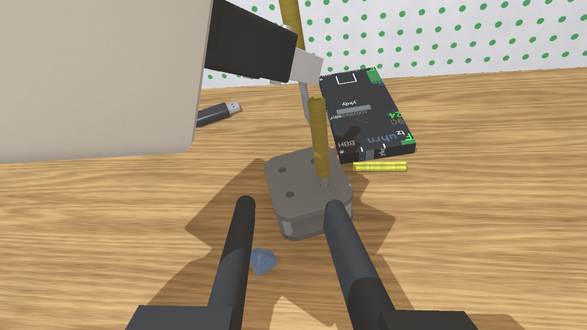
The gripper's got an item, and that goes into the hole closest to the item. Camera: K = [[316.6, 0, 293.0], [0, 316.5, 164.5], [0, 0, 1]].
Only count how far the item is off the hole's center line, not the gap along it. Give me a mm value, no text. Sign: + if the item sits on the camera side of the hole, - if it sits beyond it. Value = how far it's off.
-1.5
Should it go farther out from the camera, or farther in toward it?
Farther in toward the camera, 1.5 mm.
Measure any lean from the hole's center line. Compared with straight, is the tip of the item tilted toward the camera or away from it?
The tip is tilted 2.4° toward the camera.
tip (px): (309, 124)
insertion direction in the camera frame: [0.13, 0.69, 0.71]
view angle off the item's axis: 53.8°
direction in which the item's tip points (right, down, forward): [0.17, 0.71, 0.68]
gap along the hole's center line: 31.7 mm
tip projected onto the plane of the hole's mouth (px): (314, 159)
